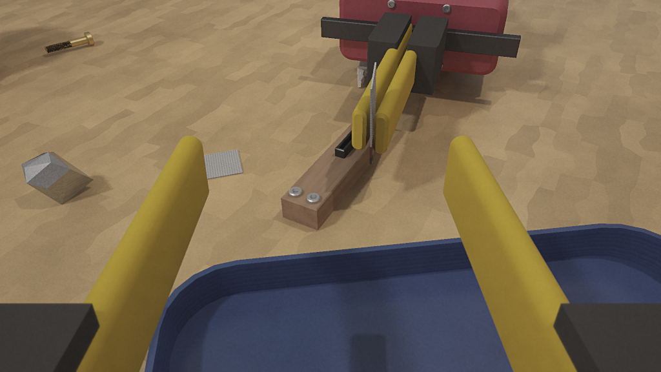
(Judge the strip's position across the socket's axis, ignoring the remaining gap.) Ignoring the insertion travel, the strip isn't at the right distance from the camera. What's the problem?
It's too close to the camera.

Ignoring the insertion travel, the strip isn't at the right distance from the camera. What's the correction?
Move it farther from the camera.

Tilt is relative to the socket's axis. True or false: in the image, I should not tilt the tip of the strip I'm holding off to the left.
False

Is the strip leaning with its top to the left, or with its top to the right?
Top to the left

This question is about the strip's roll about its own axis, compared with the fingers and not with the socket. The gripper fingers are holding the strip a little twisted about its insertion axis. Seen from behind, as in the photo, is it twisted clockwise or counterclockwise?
Counterclockwise

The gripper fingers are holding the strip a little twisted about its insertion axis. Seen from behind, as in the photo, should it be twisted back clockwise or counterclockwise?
Clockwise

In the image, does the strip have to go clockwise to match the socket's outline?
Yes.

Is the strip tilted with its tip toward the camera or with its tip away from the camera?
It's tilted 3° with its tip away from the camera.

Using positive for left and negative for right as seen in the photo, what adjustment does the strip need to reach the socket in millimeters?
+11.0 mm
